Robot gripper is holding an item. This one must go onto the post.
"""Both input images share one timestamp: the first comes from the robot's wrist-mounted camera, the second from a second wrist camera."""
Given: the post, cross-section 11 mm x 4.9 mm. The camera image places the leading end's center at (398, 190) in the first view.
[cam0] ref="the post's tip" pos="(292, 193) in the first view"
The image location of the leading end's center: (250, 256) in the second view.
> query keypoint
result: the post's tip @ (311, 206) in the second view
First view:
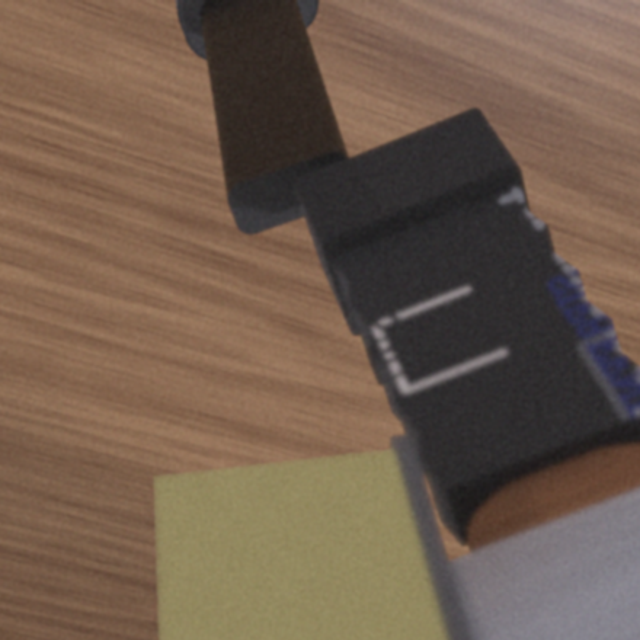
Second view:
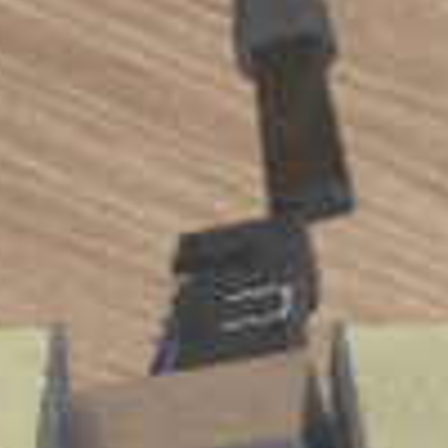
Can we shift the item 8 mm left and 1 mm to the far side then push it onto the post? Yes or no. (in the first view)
No. Swing the item's rear end 5° left and 9° to the near side, pivoting on its leading end. Then make that move, and push it straight on.
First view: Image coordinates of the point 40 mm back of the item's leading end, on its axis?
(584, 527)
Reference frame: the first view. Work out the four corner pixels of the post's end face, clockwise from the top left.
(222, 189), (345, 146), (361, 197), (241, 239)
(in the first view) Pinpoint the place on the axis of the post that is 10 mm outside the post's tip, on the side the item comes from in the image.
(304, 244)
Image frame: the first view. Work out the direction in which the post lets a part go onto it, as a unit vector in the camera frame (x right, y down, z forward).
[-0.08, -0.60, 0.80]
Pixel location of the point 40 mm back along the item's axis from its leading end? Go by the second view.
(217, 414)
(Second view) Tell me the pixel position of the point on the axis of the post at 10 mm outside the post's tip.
(318, 245)
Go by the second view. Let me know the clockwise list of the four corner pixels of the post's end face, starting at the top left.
(264, 199), (350, 179), (358, 213), (273, 232)
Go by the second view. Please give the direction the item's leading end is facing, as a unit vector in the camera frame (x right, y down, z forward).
[0.01, -0.16, 0.99]
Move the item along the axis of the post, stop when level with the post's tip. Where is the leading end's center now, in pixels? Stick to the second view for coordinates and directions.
(248, 226)
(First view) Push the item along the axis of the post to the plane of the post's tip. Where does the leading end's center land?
(384, 153)
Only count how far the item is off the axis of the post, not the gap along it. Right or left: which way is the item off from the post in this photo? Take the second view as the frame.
It's off to the left.
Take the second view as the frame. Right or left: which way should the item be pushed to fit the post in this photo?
It should be pushed to the right.
